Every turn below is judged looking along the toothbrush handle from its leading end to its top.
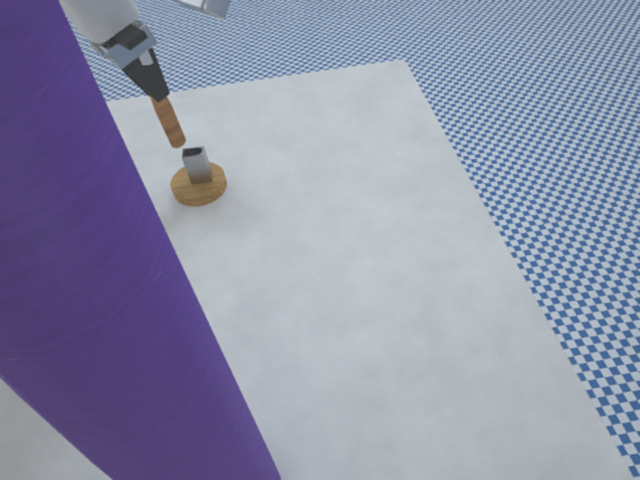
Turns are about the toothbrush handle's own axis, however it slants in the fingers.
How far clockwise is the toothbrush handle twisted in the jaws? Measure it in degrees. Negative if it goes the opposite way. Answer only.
-1
